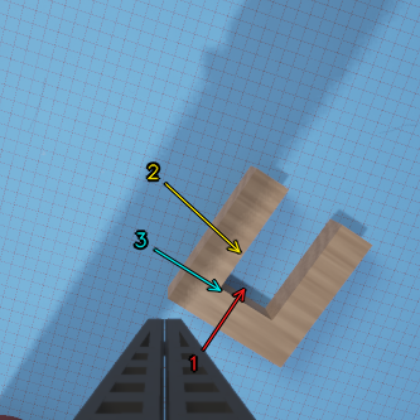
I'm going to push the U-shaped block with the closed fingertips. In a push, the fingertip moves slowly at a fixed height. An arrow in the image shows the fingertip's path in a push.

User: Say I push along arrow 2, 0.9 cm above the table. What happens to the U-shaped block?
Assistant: It slides along with almost no turn.
